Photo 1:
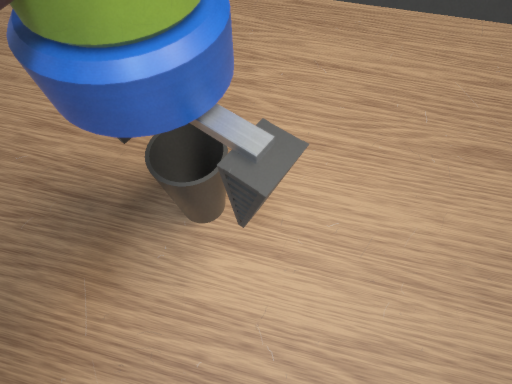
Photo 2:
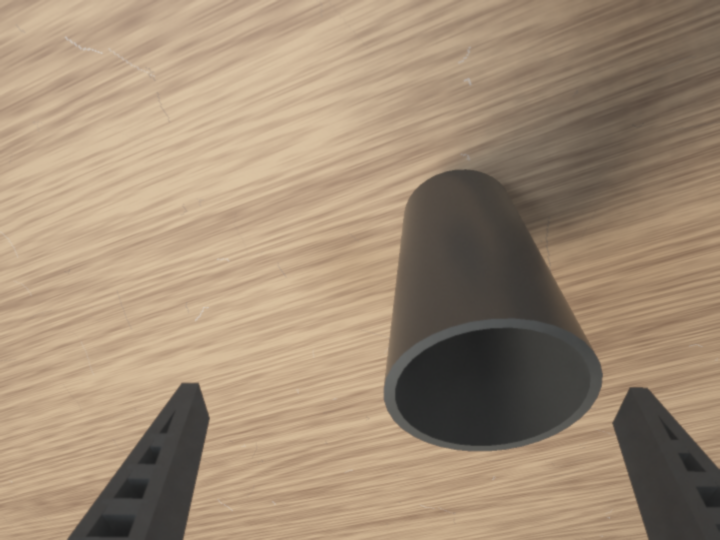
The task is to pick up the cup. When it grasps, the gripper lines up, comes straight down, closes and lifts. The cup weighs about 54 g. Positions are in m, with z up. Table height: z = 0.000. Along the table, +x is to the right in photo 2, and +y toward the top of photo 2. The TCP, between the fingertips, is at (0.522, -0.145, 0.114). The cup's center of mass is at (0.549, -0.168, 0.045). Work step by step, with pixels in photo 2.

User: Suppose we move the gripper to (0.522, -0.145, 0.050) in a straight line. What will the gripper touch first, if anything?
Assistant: Path of the gripper's tip: (411, 403) to (401, 244)
Height above the table: 0.114 m to 0.050 m
After 0.022 m, a finger hits the cup at (591, 349).
Answer: The cup
